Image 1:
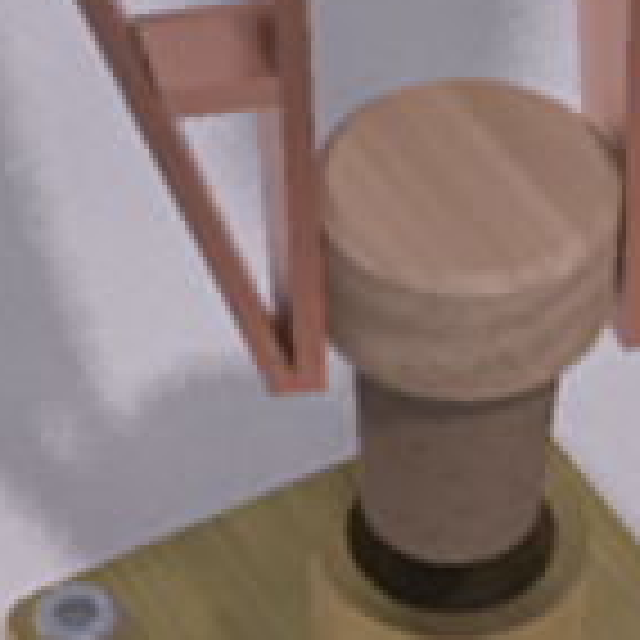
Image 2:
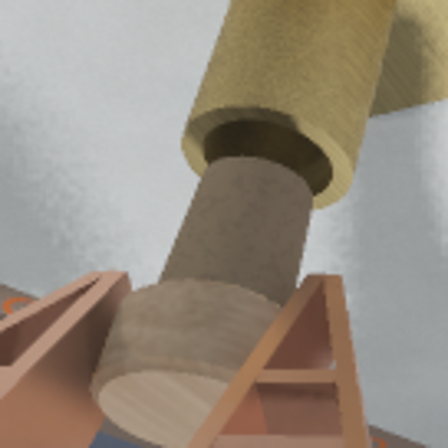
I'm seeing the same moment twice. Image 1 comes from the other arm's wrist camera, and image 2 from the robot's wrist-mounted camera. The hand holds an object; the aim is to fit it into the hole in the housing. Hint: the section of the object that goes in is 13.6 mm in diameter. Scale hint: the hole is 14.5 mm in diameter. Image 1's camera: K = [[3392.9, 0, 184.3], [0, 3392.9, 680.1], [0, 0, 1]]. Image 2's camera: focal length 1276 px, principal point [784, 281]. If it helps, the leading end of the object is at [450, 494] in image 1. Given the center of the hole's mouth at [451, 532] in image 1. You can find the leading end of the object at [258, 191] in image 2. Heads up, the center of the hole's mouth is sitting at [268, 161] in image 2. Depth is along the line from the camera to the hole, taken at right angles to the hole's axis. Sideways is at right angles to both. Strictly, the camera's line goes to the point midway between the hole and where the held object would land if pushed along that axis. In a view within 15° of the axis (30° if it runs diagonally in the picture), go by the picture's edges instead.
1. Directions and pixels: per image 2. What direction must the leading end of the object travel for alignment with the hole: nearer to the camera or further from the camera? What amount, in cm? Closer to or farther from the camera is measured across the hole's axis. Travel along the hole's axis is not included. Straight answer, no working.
0.0 cm
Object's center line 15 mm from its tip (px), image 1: [458, 340]
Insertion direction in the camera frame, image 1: [0.03, 0.61, 0.79]
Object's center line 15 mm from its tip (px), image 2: [226, 296]
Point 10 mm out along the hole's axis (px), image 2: [248, 228]
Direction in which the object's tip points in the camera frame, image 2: [-0.01, -0.81, 0.58]
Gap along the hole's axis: 0.4 cm
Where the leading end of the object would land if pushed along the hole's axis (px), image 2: [266, 163]
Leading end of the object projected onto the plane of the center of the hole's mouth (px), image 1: [448, 535]
